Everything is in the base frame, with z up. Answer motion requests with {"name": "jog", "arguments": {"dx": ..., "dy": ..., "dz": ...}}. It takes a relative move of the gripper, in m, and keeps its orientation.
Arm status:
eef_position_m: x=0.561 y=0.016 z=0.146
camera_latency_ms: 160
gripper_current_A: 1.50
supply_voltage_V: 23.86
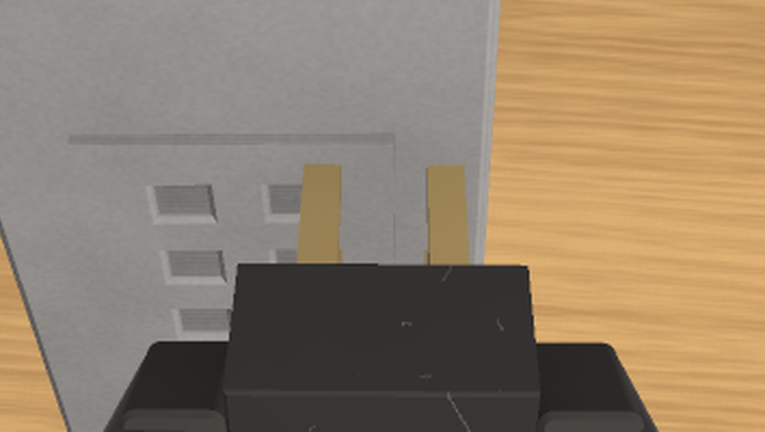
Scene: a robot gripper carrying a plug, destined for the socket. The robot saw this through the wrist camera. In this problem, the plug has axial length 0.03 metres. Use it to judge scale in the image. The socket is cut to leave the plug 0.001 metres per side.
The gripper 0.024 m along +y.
{"name": "jog", "arguments": {"dx": 0.000, "dy": 0.024, "dz": 0.000}}
